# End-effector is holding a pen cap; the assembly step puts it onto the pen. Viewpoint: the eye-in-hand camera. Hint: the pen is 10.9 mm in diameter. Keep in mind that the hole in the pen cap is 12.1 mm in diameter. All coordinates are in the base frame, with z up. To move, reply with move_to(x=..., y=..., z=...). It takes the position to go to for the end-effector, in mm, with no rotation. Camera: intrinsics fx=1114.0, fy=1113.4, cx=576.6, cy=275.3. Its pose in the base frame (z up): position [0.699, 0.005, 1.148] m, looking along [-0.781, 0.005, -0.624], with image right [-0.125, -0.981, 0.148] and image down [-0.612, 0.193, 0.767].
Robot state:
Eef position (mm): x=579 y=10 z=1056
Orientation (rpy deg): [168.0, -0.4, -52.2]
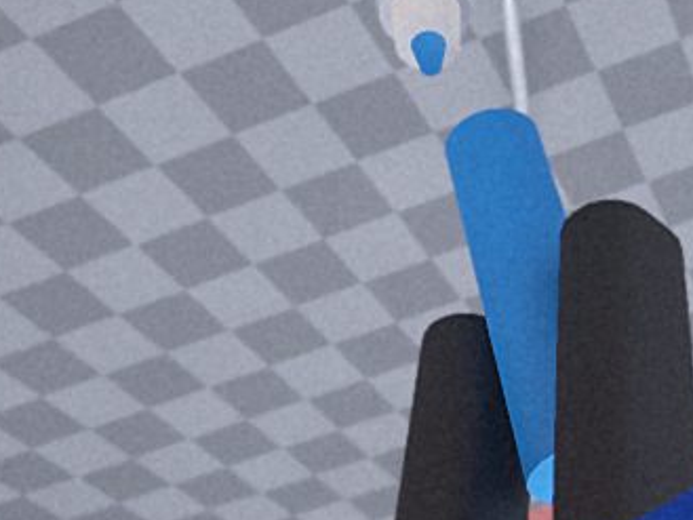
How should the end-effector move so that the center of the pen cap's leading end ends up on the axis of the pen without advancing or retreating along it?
move_to(x=589, y=17, z=1056)
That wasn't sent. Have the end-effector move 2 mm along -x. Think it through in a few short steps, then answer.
Now at x=579 y=10 z=1056
Move by x=-2 y=0 z=0
x: 579 - 2 = 577
y: 10 + 0 = 10
z: 1056 + 0 = 1056
So: move_to(x=577, y=10, z=1056)
